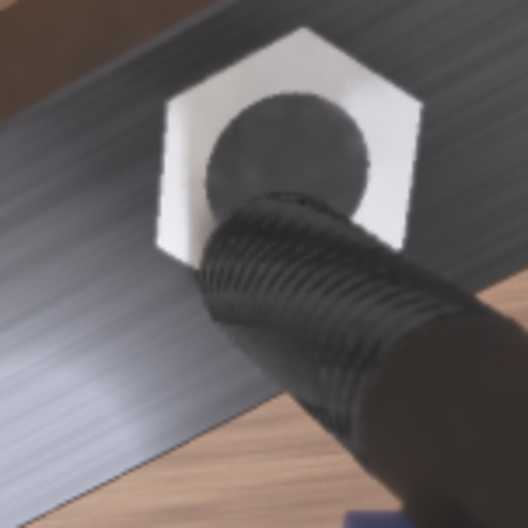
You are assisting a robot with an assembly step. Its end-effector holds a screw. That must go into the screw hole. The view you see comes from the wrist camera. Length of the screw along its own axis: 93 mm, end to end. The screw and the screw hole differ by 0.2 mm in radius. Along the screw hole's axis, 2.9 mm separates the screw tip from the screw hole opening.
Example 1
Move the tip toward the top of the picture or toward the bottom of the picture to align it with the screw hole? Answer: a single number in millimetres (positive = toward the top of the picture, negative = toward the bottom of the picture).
+8.6
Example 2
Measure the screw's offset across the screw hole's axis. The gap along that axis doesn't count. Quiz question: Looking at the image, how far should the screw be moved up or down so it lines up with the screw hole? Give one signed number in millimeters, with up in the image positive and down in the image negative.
+8.6 mm
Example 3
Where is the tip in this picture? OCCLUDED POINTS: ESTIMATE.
(272, 268)
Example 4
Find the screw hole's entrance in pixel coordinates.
(287, 175)
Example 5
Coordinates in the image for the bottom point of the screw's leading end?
(266, 338)
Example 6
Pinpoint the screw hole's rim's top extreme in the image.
(295, 91)
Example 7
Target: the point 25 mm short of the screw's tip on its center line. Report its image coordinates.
(361, 337)
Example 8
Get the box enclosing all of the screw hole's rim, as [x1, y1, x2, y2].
[205, 92, 369, 255]
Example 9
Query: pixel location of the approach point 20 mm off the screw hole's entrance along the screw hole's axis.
(341, 220)
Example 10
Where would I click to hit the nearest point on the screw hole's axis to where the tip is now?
(294, 181)
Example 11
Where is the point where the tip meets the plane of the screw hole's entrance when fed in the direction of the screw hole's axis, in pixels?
(266, 261)
